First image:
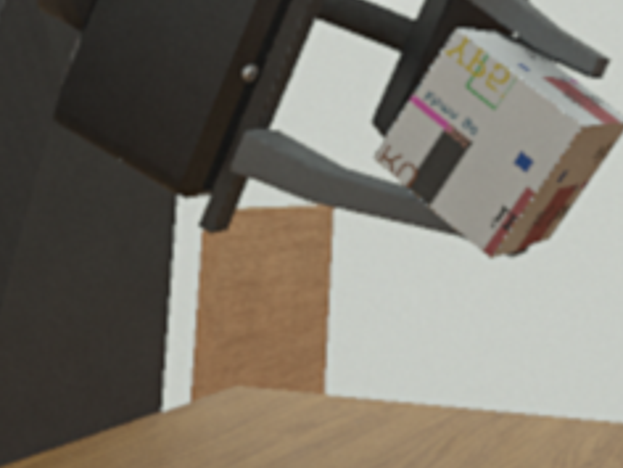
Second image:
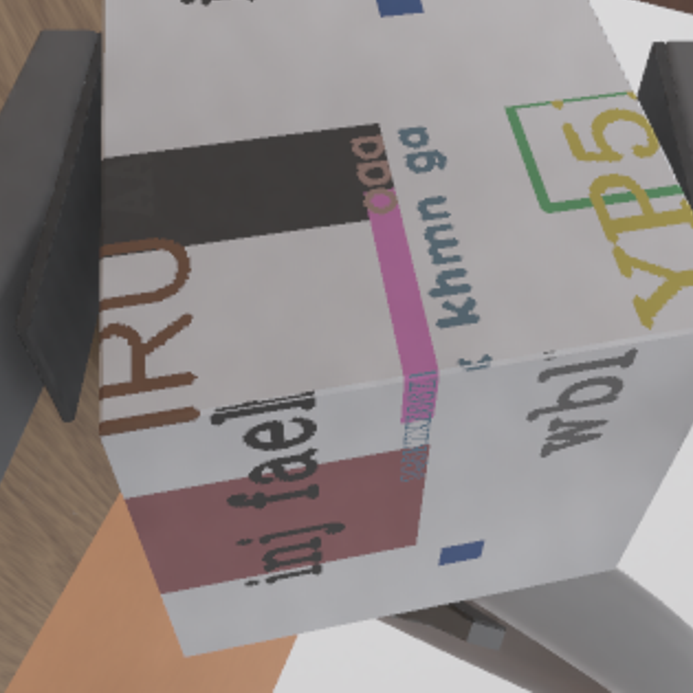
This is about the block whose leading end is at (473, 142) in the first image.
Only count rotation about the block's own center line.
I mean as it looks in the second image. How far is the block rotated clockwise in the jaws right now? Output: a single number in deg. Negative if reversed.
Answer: -11
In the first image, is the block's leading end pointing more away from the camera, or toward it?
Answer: Toward
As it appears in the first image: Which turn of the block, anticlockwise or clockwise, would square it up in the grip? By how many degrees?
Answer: Anticlockwise, 11°
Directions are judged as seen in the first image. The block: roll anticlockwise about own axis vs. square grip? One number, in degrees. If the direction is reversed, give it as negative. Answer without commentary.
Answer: -11
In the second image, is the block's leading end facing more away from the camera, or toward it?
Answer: Away
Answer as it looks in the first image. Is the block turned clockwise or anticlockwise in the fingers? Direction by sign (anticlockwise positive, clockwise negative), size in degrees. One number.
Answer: -11
